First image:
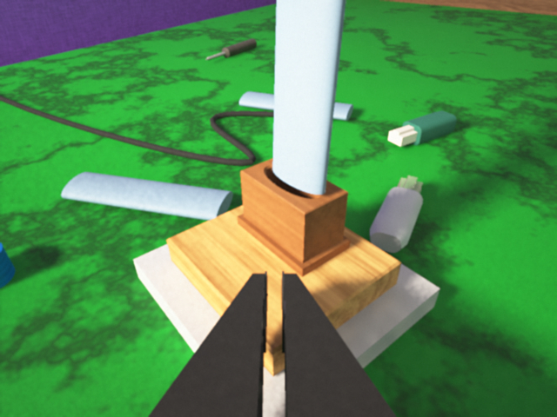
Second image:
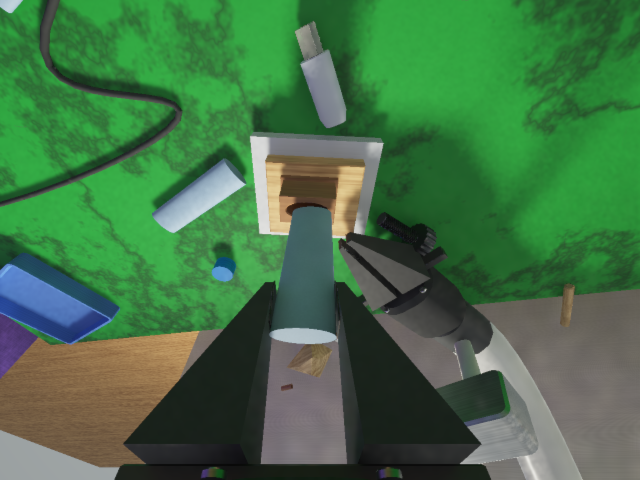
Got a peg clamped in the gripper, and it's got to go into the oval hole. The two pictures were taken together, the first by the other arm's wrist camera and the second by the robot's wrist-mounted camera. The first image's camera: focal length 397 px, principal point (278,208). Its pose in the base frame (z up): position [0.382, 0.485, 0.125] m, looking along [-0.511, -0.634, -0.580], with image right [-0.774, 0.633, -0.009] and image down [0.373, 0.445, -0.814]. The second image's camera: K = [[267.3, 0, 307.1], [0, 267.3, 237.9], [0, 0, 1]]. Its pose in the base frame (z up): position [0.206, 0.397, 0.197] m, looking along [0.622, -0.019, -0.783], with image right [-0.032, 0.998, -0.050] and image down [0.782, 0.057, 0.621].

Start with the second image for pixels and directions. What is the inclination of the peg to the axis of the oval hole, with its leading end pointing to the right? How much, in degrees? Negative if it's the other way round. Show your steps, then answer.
Leading end at (312,213)
50 mm back along its center line: (308,264)
If it were straight, that would be at (308,267)
The difference has a component of 0.5 px to the left
At about 2.01 px/mm, that's 0.5 / 2.01 = 0.2 mm
Its back end leans asin(0.2 / 50) = 0° that way
So: 0

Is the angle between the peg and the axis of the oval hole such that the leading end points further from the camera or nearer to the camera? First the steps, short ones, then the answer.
If it were straight, the peg would be seen about 33° from end-on
It's seen about 30° from end-on
Its back end leans 33 - 30 = 3° nearer to the camera, so its leading end points further from the camera
So: Further

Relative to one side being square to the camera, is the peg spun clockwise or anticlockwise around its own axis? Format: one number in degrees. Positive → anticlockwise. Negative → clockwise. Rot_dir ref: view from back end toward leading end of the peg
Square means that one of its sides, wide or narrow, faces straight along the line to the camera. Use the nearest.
3
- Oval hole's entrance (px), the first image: (292,180)
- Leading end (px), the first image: (297,179)
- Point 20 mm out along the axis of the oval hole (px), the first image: (292,129)
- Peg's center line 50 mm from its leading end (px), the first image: (307,27)
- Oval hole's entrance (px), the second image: (307,211)
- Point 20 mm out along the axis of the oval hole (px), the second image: (305,229)
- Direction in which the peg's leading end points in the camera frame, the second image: [0.05, -0.58, 0.81]
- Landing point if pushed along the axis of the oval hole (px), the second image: (312,211)
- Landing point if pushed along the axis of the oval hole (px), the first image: (297,184)
